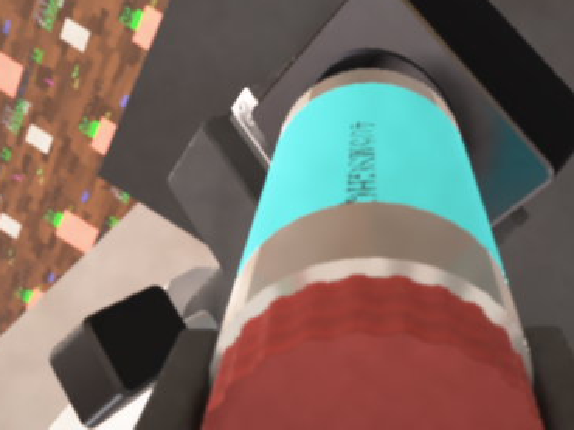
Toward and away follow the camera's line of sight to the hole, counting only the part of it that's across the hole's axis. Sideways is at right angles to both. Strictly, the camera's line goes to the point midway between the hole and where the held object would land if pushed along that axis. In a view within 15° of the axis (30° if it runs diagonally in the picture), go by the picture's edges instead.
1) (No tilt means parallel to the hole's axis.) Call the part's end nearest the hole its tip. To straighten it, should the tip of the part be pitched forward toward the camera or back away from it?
The tip should be pitched forward toward the camera.
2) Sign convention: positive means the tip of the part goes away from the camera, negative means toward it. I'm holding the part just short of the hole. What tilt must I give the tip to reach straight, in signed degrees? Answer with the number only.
-21
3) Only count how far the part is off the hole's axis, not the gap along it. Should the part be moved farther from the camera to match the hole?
Yes
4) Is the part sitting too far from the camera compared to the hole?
No
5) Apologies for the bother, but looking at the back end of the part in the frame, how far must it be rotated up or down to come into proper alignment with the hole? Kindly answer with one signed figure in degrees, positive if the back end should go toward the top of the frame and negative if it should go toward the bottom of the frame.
+26°
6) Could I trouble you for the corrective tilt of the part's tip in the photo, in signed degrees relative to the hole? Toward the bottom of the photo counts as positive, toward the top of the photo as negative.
+26°
